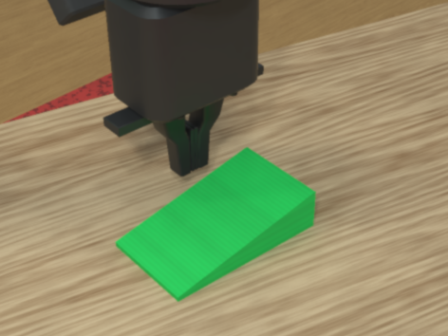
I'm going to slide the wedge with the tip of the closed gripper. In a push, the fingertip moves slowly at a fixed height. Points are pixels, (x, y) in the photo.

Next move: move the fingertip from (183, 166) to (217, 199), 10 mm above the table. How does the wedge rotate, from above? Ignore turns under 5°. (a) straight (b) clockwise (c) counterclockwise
a
